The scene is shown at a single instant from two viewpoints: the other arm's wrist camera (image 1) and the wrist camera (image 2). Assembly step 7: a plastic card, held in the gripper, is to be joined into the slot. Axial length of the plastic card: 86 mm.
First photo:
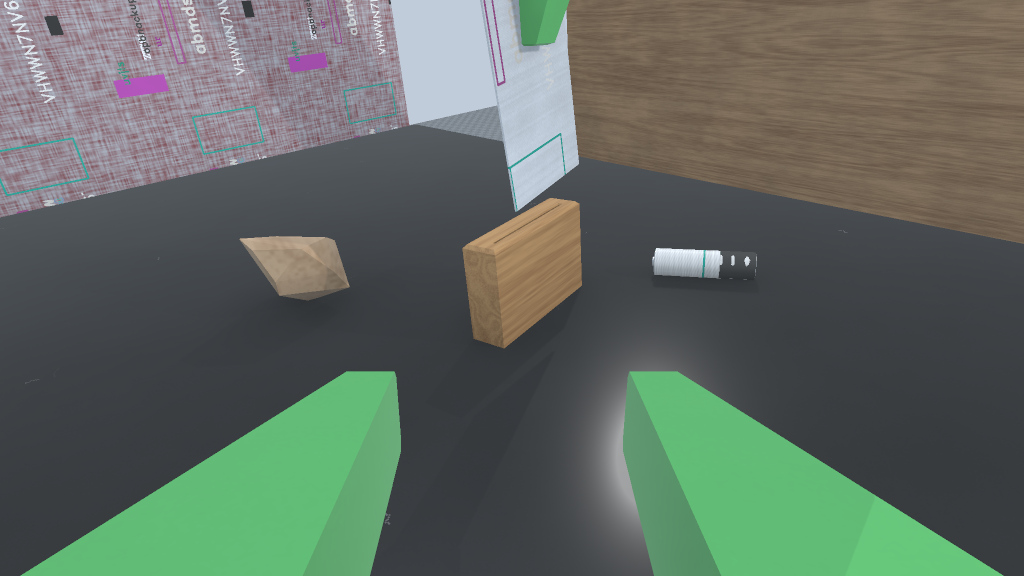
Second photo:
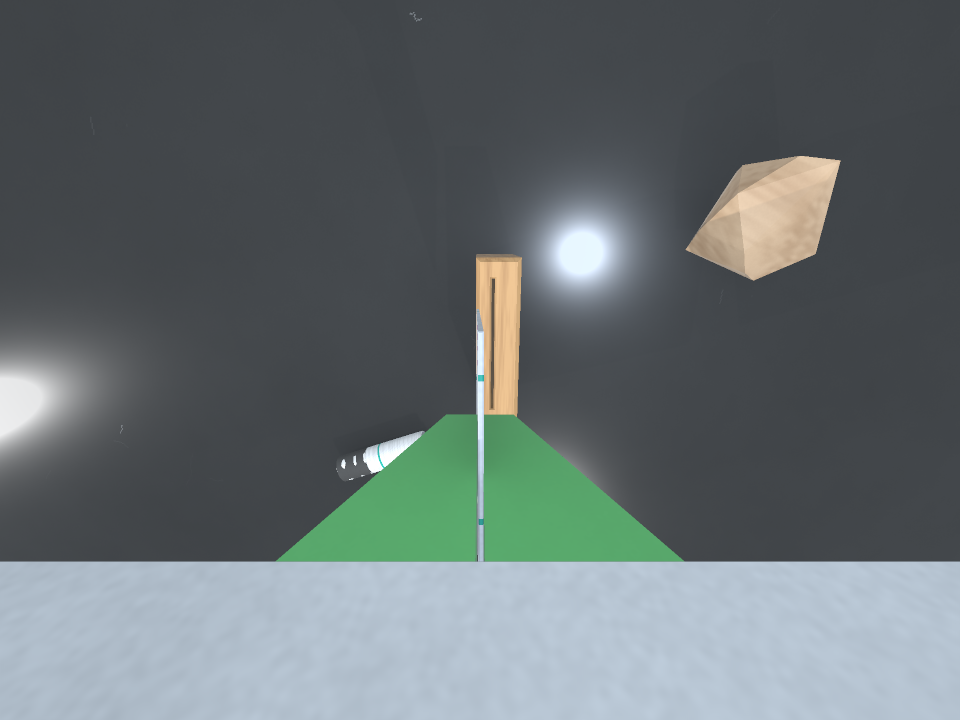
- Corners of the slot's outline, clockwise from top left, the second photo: (491, 281), (494, 281), (493, 406), (490, 406)
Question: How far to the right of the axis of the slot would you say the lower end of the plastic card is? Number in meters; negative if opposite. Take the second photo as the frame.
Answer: -0.0065
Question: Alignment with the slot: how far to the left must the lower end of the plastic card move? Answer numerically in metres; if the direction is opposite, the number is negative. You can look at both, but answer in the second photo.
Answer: -0.0065
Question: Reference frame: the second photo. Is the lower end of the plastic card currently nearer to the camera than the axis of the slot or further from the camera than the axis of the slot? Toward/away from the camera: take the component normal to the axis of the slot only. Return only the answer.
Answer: Further
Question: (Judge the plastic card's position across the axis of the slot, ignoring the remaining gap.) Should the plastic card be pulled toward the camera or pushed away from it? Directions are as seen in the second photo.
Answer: pulled
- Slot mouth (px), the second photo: (492, 346)
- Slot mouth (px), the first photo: (528, 221)
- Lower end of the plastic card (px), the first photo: (549, 186)
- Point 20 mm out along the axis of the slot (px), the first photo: (525, 179)
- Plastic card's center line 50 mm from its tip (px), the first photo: (534, 73)
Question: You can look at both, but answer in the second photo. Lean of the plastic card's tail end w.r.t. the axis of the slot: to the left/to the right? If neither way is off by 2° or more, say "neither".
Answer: neither
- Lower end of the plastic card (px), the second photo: (477, 380)
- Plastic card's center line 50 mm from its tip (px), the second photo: (479, 424)
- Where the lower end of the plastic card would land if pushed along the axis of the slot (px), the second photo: (477, 368)
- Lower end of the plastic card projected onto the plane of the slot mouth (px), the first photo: (550, 217)
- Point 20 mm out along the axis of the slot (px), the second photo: (494, 361)
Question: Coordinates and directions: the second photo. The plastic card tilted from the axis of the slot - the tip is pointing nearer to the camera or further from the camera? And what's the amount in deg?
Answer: Further, 7°
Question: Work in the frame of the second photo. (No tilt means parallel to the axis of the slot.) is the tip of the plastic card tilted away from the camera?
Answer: yes
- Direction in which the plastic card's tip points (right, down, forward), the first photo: [0.15, 0.84, 0.52]
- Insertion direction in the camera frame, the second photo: [0.00, -0.29, 0.96]
